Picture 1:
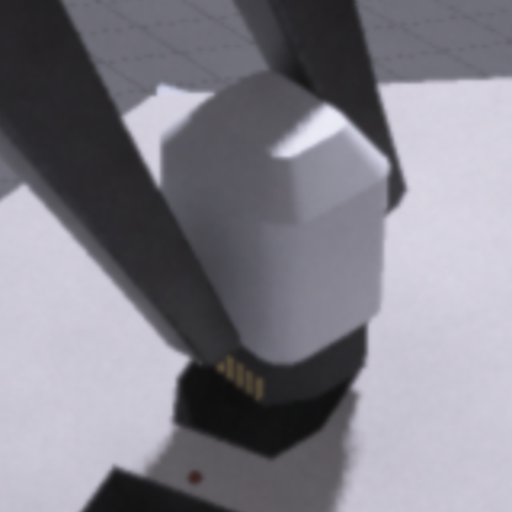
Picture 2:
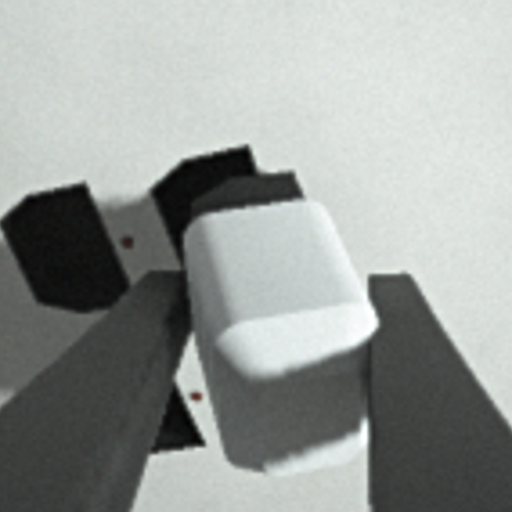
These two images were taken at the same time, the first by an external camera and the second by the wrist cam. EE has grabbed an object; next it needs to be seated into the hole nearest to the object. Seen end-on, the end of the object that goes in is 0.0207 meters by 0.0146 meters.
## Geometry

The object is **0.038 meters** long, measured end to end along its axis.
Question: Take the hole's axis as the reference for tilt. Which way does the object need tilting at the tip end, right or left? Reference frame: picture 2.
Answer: Right
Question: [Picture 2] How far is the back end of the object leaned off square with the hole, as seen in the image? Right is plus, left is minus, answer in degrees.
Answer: 16.8°
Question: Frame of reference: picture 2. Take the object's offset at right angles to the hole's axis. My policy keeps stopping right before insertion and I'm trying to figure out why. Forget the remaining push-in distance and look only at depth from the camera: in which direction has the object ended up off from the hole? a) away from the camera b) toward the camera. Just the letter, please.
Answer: b
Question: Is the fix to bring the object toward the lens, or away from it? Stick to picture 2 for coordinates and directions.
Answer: Away from the lens, 1.1 mm.
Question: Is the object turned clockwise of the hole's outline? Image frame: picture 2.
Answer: Yes.
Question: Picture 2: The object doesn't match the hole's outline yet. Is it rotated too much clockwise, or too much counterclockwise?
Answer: It's rotated too much clockwise.
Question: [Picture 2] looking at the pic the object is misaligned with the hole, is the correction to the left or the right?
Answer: to the left
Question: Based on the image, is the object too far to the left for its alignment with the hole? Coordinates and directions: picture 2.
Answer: No
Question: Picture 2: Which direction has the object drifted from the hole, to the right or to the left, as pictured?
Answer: It has drifted to the right.
